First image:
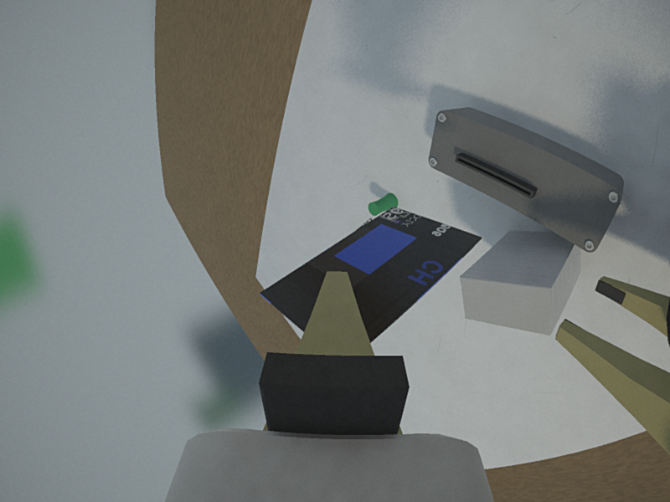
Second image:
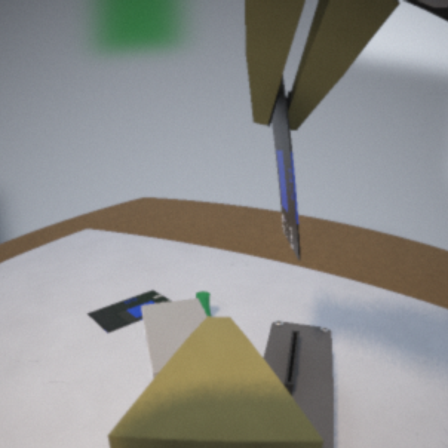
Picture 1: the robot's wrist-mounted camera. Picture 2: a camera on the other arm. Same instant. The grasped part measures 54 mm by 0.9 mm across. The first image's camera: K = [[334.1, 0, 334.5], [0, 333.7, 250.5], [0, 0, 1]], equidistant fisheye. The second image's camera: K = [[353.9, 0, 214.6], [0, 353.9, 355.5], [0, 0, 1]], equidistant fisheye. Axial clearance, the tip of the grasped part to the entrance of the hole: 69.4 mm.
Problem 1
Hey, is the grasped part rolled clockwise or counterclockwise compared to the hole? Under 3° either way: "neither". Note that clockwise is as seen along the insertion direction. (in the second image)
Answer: counterclockwise
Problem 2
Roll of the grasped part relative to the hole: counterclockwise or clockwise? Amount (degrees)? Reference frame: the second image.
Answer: counterclockwise, 12°
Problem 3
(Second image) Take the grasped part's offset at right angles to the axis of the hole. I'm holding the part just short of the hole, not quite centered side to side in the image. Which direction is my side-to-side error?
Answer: Leftward.
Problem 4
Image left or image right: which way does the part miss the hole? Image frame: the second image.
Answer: Image left
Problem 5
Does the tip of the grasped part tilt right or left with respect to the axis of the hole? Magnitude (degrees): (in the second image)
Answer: right, 8°
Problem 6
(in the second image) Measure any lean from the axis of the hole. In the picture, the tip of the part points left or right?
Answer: right
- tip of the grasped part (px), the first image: [434, 220]
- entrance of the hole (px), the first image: [492, 175]
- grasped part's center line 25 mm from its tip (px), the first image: [402, 245]
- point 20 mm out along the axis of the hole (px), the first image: [480, 182]
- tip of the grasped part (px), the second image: [290, 244]
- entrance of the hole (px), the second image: [292, 354]
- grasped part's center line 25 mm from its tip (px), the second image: [287, 197]
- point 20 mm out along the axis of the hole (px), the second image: [296, 326]
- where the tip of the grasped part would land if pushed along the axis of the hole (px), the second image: [279, 353]
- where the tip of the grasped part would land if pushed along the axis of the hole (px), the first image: [490, 187]
